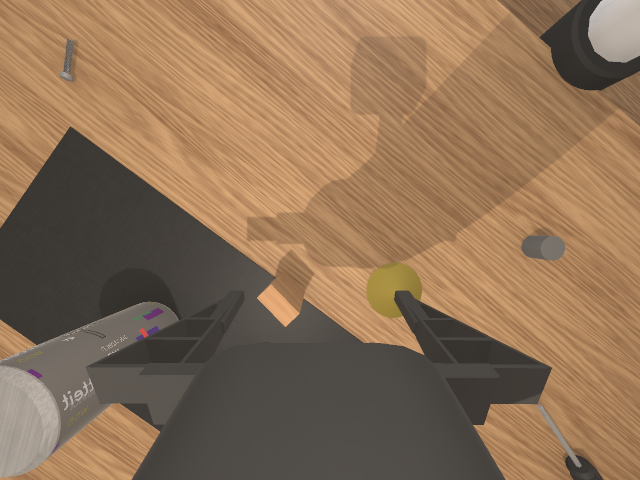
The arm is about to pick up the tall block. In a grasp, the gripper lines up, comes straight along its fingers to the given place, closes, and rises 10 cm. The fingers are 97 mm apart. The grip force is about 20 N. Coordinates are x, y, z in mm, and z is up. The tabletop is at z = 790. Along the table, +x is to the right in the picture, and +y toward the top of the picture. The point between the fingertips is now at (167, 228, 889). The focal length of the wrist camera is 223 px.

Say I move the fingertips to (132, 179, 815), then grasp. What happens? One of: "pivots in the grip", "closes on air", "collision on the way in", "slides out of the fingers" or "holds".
closes on air
